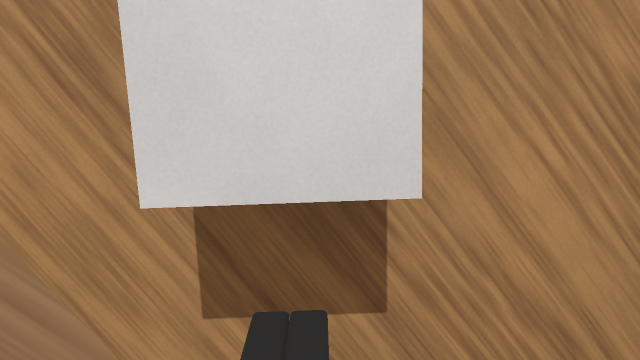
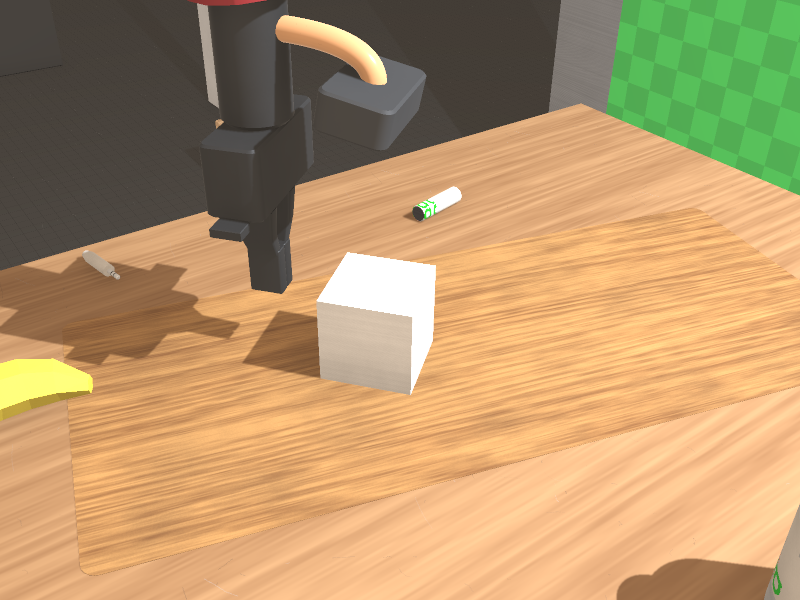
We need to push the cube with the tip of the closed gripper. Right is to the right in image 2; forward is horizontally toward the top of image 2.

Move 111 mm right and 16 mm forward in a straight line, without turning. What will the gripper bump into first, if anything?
The cube
